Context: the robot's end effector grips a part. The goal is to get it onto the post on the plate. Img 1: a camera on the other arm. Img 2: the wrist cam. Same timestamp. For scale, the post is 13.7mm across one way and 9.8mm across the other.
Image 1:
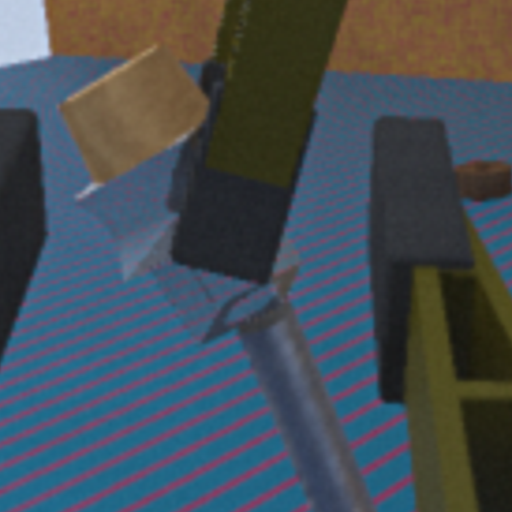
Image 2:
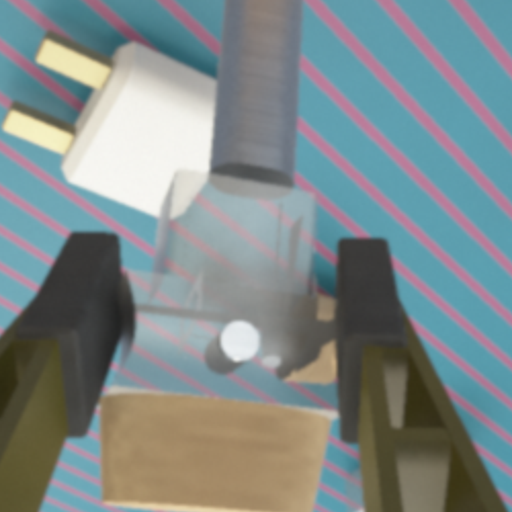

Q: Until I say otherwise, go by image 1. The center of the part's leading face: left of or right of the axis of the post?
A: left
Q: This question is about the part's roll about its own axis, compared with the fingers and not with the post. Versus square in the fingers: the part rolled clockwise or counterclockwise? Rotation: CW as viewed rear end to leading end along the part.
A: clockwise
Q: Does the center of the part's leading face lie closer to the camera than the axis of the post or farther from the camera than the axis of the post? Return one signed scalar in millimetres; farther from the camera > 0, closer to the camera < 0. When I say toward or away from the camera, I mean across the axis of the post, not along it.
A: +2
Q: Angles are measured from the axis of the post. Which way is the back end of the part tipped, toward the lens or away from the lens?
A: Away from the lens
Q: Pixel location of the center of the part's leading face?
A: [252, 303]
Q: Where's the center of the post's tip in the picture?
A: [264, 317]
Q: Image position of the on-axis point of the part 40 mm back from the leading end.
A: [134, 109]
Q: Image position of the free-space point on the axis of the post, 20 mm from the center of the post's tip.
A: [222, 214]
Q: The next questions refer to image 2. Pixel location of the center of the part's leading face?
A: [236, 200]
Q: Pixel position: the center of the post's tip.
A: [251, 182]
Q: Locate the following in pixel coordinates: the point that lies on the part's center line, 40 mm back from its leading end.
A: [212, 459]
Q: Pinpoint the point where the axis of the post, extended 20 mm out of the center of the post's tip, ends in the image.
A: [242, 298]
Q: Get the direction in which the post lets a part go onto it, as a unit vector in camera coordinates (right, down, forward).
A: [0.04, -0.90, 0.43]
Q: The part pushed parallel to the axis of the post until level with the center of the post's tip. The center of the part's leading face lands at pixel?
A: [237, 185]
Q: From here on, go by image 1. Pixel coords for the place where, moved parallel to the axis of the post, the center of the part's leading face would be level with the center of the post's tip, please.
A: [258, 316]
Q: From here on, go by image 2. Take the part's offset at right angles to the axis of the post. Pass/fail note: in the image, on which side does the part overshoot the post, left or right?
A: Left
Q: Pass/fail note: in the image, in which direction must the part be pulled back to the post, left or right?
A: Right
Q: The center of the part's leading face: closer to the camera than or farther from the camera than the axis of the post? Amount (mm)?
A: farther, 1 mm
